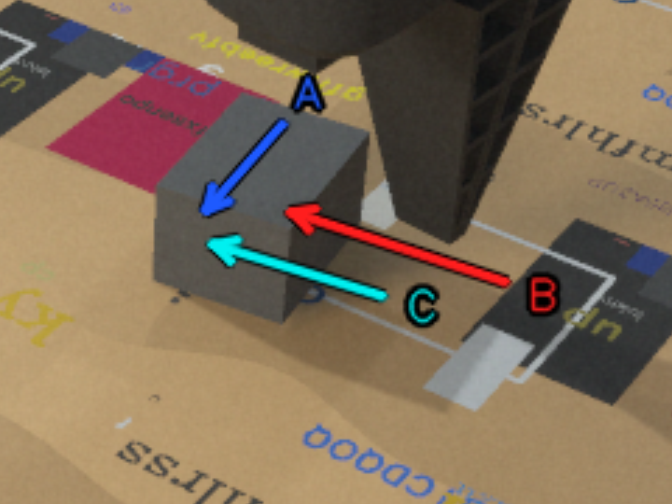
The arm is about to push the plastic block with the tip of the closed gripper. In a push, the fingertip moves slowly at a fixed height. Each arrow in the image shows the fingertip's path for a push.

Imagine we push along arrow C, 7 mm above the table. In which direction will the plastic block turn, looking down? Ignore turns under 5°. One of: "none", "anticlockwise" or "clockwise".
clockwise
